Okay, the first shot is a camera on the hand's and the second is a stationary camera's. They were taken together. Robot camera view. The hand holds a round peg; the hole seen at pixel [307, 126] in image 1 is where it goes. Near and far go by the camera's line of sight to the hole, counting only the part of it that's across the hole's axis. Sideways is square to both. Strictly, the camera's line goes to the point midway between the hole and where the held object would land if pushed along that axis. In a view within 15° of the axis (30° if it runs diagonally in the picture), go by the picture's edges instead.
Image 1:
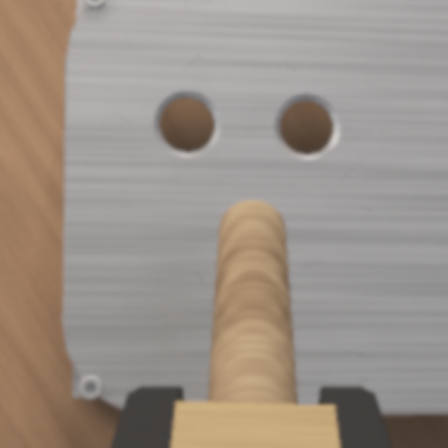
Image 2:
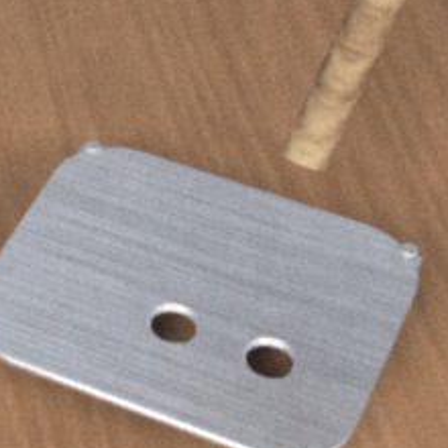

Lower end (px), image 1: (252, 231)
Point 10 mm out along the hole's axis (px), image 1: (316, 116)
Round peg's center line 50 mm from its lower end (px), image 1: (252, 406)
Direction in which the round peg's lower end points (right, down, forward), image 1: [0.01, -0.43, 0.90]
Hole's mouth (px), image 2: (174, 323)
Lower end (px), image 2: (302, 161)
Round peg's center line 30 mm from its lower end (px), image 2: (360, 38)
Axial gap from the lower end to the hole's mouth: 0.0392 m
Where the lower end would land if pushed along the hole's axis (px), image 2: (270, 282)
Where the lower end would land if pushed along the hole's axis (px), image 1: (228, 250)
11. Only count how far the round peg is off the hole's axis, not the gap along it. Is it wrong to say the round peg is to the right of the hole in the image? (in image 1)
Yes
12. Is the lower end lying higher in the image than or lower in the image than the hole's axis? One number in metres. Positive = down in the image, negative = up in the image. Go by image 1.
+0.0242
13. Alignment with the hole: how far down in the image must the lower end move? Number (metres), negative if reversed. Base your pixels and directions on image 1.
-0.0242
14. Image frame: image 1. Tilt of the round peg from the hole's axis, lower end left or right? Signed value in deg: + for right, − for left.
+6
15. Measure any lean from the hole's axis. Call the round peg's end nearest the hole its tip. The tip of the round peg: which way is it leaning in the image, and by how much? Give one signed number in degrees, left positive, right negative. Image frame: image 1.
-6°
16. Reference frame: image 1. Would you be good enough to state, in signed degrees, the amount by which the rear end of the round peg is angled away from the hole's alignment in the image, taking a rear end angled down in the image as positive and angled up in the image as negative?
+29°
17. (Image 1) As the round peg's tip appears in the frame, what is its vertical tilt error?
Tip tilted up
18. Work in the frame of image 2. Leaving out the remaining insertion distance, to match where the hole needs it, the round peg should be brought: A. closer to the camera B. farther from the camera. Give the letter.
A
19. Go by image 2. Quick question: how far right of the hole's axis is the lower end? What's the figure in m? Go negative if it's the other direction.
+0.0195
